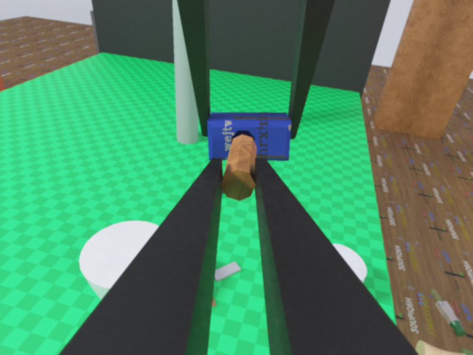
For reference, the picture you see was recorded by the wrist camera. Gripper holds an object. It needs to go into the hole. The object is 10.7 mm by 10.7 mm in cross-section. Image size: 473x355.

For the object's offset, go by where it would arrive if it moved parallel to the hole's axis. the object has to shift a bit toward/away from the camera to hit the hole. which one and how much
away, 1.6 mm
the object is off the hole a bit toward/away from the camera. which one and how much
toward, 1.6 mm
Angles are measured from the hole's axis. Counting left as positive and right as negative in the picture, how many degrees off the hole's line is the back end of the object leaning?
2°
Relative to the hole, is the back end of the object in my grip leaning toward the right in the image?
No
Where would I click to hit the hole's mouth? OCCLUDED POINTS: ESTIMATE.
(243, 142)
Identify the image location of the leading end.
(243, 147)
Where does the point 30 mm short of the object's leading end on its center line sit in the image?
(239, 173)
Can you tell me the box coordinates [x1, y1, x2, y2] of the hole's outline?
[231, 130, 254, 153]
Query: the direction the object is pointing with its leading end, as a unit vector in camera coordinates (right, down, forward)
[0.06, -0.40, 0.91]
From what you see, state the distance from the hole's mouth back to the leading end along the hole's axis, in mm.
12.6 mm
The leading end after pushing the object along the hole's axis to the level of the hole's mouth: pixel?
(243, 139)
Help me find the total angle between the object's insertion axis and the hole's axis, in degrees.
3°
